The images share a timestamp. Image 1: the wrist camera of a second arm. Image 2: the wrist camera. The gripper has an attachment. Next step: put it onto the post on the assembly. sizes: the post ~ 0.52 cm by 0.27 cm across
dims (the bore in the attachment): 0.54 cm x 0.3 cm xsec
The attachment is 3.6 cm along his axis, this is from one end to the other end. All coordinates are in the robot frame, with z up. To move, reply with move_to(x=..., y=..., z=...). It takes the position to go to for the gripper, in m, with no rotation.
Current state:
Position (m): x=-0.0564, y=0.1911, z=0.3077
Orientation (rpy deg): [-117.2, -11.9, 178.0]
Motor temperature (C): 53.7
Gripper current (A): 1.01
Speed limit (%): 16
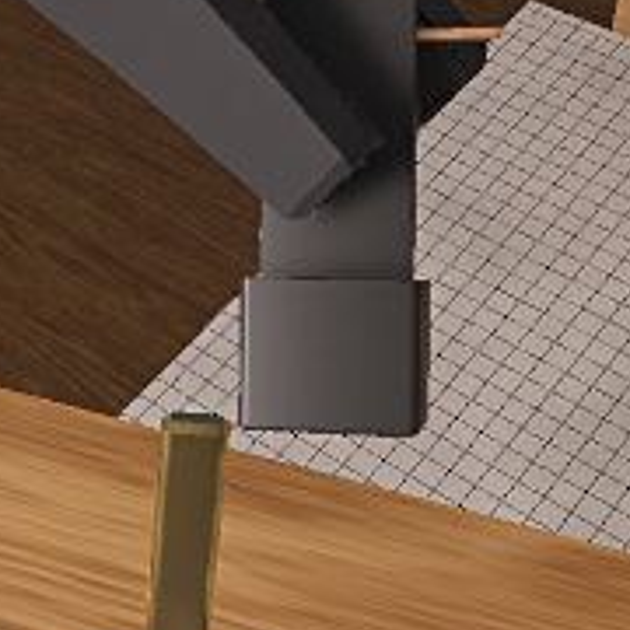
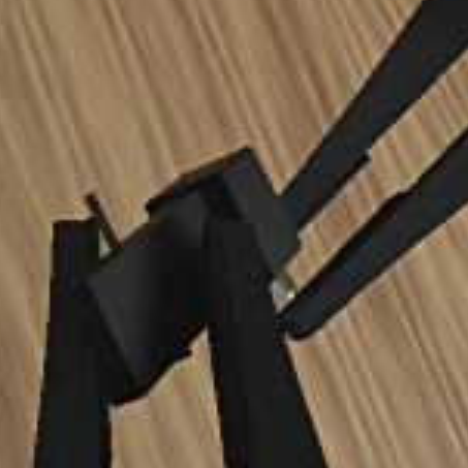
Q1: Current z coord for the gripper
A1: 0.3077
